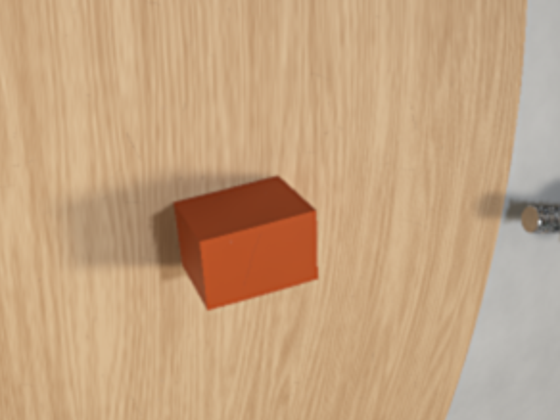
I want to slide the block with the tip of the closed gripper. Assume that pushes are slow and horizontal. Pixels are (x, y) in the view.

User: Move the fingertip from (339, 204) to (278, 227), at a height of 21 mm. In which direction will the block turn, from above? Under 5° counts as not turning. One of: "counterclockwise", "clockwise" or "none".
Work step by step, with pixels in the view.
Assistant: In the view, it goes mostly left.
The center of mass is at (245, 240).
The push's line passes through the center of mass.
Pushing left, through the center of mass, slides it with almost no turn.
Answer: none
